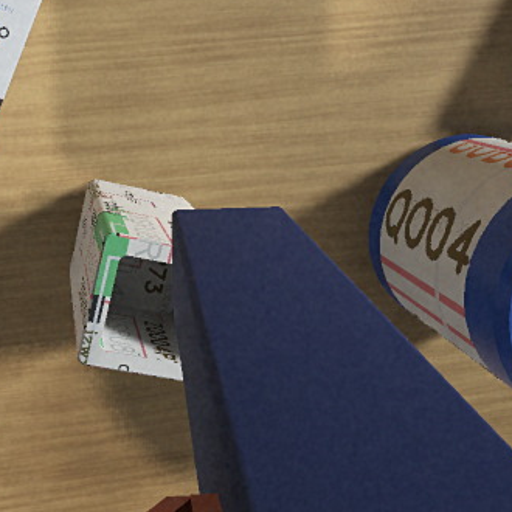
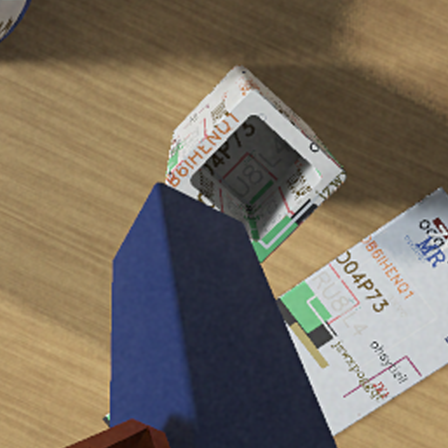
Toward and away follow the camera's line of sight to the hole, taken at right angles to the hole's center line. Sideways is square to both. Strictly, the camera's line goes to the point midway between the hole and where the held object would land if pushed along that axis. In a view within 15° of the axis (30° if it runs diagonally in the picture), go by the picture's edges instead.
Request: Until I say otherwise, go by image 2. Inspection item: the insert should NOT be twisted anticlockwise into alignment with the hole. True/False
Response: True
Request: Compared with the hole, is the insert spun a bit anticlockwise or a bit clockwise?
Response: anticlockwise
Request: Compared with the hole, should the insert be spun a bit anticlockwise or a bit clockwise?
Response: clockwise
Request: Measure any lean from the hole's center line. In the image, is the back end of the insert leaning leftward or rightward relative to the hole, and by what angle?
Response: Rightward, 5°
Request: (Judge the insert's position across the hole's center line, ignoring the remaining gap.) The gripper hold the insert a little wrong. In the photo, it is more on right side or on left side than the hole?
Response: Left side
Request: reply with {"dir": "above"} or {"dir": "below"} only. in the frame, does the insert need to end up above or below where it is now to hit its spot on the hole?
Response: {"dir": "above"}
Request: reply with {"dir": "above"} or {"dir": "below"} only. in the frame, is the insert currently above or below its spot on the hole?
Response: {"dir": "below"}
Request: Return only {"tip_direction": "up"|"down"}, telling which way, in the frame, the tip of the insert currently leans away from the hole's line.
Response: {"tip_direction": "up"}
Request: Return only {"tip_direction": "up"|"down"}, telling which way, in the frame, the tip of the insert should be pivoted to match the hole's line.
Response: {"tip_direction": "down"}
